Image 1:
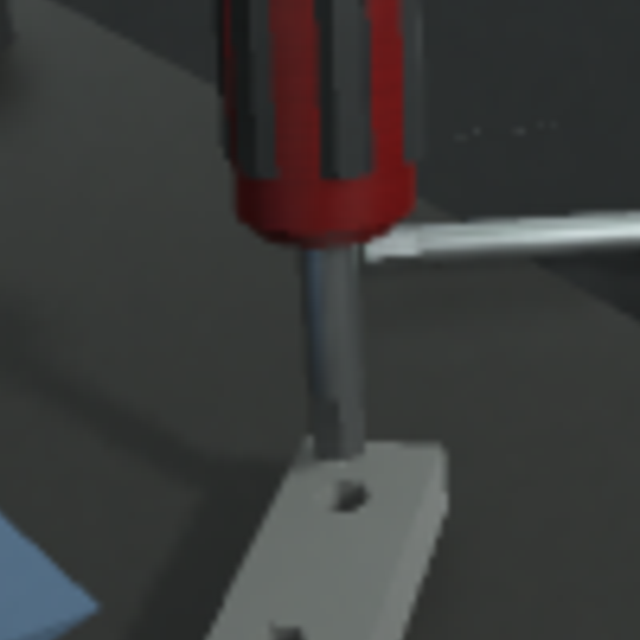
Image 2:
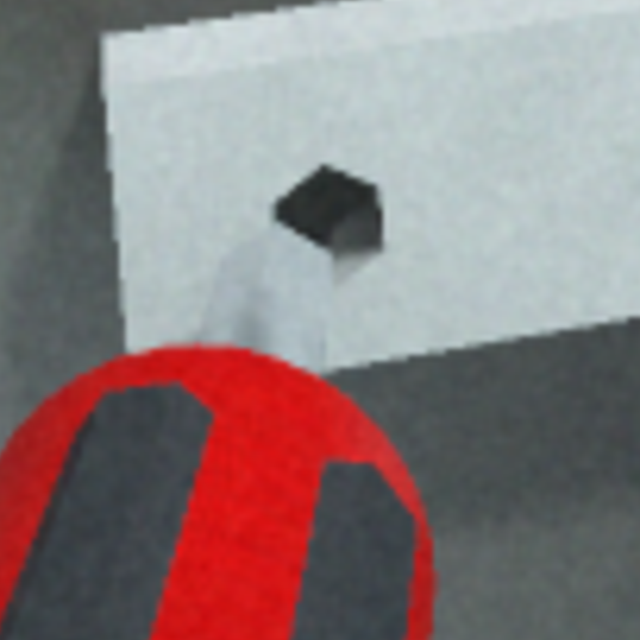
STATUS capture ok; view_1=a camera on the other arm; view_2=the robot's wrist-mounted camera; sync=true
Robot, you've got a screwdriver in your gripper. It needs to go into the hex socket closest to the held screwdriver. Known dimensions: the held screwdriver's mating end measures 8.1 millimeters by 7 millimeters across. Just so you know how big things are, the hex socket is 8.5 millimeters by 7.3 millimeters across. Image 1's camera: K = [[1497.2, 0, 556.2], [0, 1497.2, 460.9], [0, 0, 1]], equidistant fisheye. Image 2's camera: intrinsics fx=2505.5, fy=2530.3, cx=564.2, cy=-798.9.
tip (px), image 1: [339, 452]
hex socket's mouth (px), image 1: [342, 496]
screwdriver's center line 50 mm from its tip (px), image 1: [321, 104]
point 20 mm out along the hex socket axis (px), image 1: [328, 377]
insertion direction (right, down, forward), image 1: [0.02, 0.81, 0.58]
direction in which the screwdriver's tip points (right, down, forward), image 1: [0.00, 0.91, 0.42]
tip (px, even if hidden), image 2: [278, 281]
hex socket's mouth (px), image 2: [328, 227]
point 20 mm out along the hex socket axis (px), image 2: [357, 353]
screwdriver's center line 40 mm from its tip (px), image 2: [186, 627]
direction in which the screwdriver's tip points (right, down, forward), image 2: [0.00, 0.00, 1.00]
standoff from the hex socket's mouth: 5 mm
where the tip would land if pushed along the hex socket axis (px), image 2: [273, 252]
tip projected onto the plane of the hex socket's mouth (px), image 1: [342, 480]
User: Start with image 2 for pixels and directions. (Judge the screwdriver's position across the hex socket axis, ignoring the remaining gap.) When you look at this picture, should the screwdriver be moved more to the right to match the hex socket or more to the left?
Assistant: right
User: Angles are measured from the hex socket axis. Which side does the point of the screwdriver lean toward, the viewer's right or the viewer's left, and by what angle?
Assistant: The viewer's right, 10°
